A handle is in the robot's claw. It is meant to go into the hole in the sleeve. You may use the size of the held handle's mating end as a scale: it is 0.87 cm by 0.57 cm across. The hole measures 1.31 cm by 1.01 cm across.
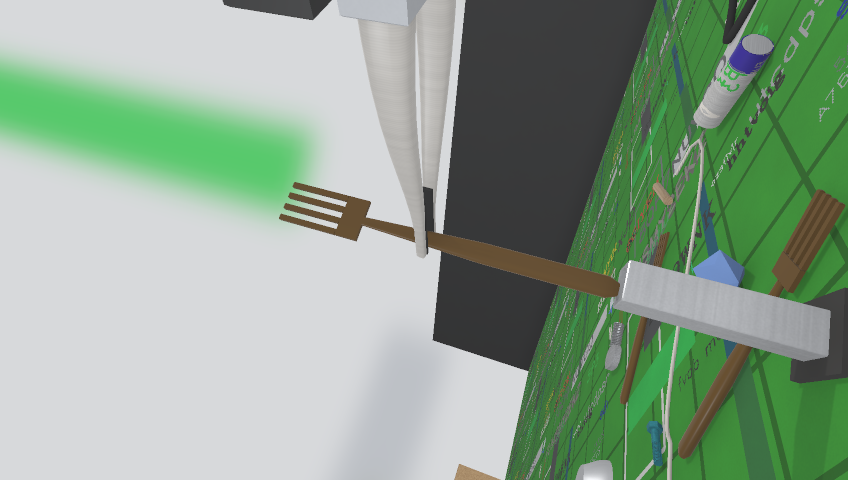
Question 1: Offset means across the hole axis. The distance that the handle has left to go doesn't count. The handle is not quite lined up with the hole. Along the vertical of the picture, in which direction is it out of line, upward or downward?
Downward
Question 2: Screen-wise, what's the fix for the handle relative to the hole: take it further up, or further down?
Take it further up on the screen.
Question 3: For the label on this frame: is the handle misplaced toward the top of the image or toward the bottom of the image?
Bottom
